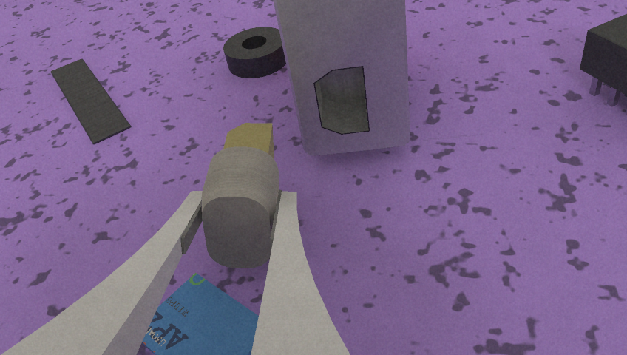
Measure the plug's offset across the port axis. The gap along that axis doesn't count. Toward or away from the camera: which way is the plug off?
Away from the camera
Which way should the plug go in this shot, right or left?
It should go right.
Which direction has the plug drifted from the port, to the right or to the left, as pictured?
It has drifted to the left.
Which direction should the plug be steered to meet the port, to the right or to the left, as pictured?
It should be steered to the right.
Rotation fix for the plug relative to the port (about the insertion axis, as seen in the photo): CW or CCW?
CCW
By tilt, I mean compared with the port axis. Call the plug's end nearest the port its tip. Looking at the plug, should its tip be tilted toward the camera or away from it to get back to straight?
toward
